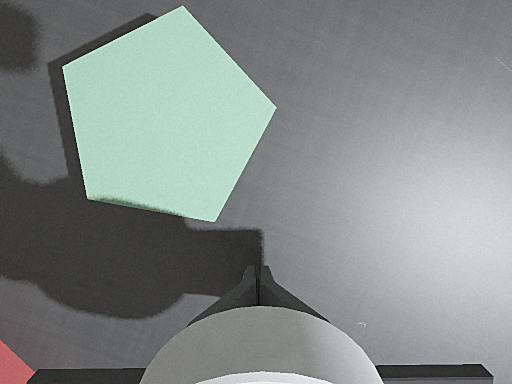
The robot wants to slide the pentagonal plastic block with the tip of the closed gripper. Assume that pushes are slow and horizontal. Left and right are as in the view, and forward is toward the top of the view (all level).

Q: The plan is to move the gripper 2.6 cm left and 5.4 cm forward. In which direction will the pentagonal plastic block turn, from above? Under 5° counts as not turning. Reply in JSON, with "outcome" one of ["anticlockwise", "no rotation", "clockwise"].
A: {"outcome": "no rotation"}

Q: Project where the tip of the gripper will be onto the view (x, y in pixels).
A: (202, 178)

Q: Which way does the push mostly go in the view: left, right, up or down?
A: up

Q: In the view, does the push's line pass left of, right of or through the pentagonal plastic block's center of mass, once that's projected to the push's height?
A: Through it
